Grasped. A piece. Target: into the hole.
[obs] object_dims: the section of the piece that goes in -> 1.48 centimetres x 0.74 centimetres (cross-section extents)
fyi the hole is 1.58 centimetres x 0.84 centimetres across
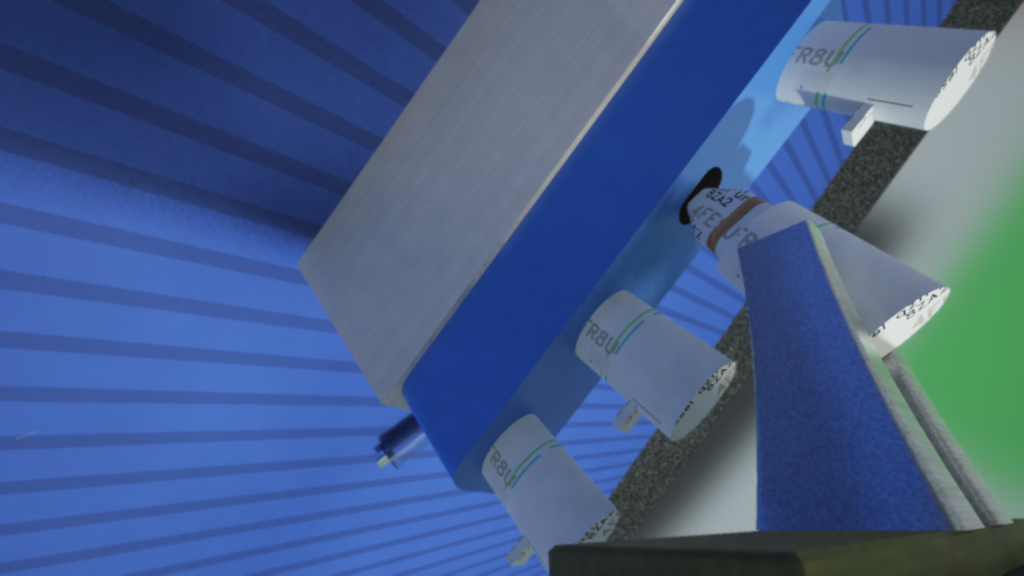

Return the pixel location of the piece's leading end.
(698, 200)
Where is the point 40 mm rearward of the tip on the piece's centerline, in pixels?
(846, 300)
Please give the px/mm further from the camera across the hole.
2.3
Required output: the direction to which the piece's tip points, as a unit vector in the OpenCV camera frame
[-0.36, -0.58, 0.74]
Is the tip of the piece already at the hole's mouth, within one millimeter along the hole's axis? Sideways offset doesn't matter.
yes
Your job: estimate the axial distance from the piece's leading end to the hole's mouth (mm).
1 mm
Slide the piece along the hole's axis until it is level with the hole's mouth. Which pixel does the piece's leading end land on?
(695, 198)
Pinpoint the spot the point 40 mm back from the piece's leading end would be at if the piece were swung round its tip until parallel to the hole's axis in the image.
(881, 275)
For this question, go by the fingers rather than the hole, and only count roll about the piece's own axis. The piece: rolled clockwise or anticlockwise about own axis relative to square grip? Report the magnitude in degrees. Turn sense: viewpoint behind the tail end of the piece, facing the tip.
clockwise, 13°
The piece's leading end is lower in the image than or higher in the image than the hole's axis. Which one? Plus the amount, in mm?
lower, 1 mm
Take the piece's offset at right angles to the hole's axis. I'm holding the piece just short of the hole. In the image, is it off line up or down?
down
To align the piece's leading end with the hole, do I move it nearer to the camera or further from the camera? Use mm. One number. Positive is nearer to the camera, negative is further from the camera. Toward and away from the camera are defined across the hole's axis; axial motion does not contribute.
-2
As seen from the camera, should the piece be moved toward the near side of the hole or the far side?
far
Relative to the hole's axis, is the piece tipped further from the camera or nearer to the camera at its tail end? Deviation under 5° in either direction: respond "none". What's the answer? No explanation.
nearer
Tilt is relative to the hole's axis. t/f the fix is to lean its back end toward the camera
false
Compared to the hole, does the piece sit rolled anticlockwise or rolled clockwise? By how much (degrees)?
clockwise, 2°
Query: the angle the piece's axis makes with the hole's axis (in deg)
12°
